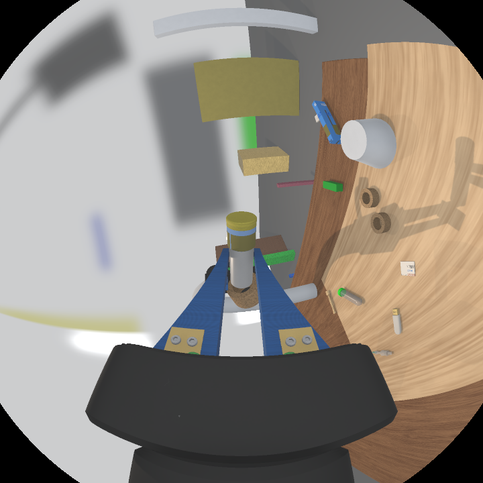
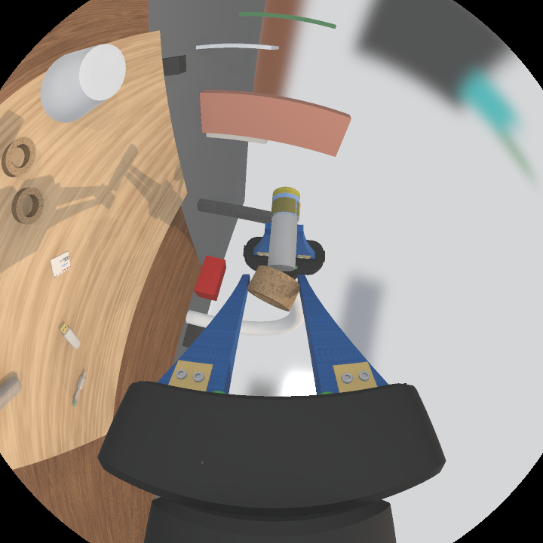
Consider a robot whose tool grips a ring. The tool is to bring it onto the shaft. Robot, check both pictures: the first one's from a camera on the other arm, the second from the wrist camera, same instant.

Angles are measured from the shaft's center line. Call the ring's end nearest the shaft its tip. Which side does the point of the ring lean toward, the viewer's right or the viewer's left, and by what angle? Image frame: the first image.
The viewer's left, 22°
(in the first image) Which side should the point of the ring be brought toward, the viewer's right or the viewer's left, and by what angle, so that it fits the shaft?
The viewer's right, 22°
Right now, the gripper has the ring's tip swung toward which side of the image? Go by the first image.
Left
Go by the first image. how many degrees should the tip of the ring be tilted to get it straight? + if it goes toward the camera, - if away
-6°
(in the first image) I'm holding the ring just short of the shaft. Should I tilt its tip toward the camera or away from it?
Away from the camera.
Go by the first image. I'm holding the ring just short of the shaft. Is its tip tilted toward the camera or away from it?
Toward the camera.
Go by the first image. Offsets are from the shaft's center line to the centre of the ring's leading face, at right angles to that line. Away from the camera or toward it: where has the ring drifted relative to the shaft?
Away from it
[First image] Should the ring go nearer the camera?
Yes
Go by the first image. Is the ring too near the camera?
No
